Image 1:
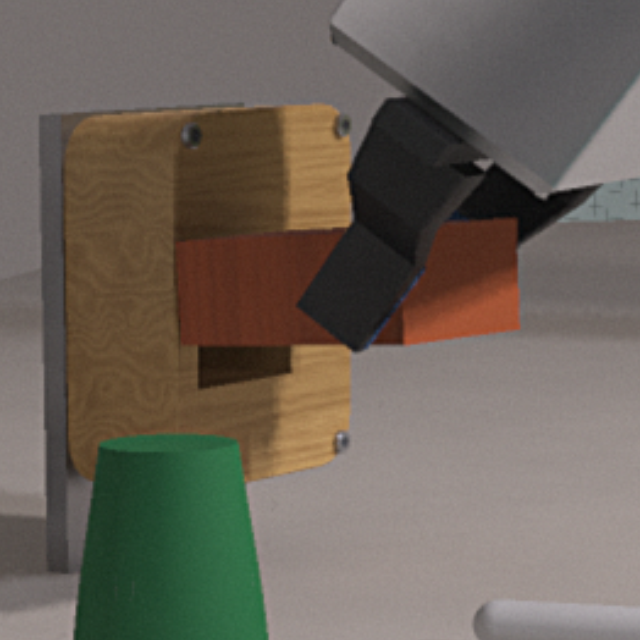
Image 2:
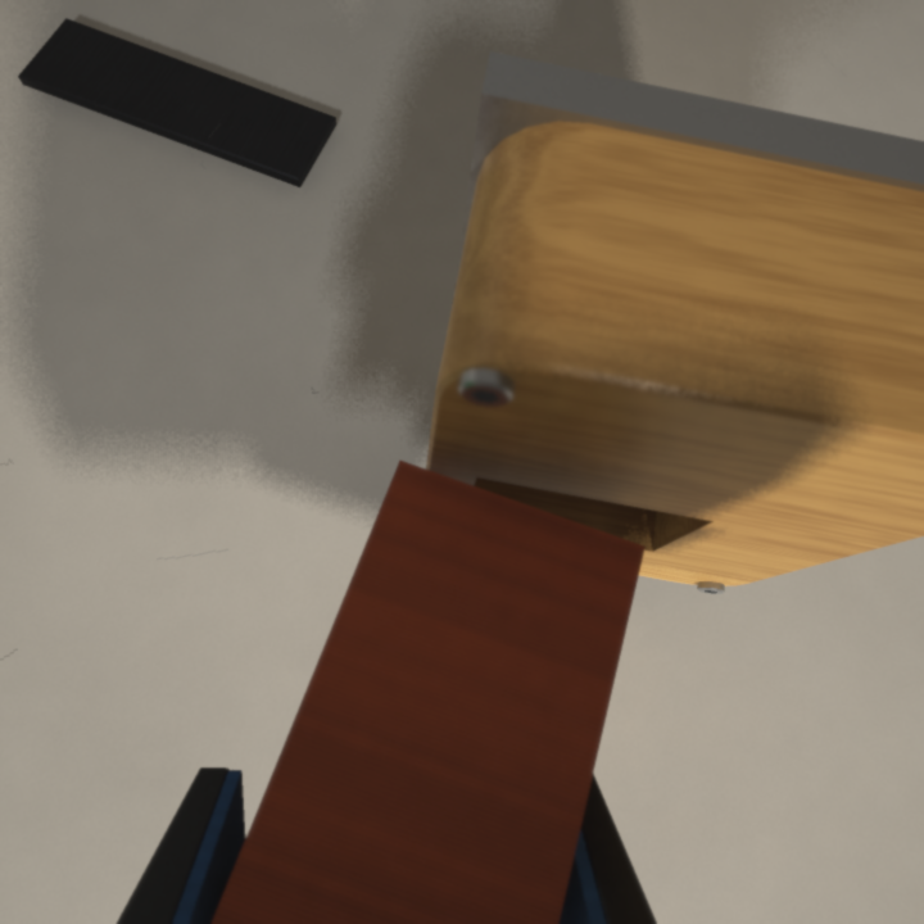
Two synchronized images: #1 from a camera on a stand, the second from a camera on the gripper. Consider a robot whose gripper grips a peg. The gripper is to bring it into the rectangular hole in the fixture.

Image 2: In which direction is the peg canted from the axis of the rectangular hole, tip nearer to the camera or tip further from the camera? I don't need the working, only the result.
further
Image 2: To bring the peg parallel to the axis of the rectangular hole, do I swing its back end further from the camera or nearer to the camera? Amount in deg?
further, 5 degrees
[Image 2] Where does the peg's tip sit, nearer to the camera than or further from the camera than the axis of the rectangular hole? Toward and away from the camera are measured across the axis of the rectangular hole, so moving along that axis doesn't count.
nearer
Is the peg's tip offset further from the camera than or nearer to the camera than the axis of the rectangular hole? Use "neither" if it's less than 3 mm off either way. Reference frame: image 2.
nearer
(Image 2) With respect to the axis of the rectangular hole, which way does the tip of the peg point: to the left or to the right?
right
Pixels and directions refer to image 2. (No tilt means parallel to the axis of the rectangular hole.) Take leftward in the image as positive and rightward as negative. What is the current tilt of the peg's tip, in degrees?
-9°
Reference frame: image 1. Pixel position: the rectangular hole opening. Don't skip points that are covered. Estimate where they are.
(245, 327)
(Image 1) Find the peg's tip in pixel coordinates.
(235, 287)
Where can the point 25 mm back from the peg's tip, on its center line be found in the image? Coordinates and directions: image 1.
(316, 285)
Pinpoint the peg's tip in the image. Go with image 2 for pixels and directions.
(507, 526)
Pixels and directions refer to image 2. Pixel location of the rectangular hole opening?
(575, 518)
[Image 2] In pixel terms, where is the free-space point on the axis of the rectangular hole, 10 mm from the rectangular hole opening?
(568, 574)
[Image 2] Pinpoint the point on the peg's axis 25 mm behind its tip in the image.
(456, 685)
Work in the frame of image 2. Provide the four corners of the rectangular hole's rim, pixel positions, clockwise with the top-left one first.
(476, 477), (713, 521), (653, 551), (461, 516)
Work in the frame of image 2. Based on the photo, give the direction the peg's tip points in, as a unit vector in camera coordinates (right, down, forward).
[0.32, -0.87, 0.37]
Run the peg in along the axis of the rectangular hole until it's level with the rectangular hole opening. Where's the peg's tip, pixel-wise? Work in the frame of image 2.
(513, 488)
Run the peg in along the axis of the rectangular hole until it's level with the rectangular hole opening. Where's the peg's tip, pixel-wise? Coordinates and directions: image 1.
(212, 286)
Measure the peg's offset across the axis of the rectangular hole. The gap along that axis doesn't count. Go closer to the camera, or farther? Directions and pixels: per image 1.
Farther.
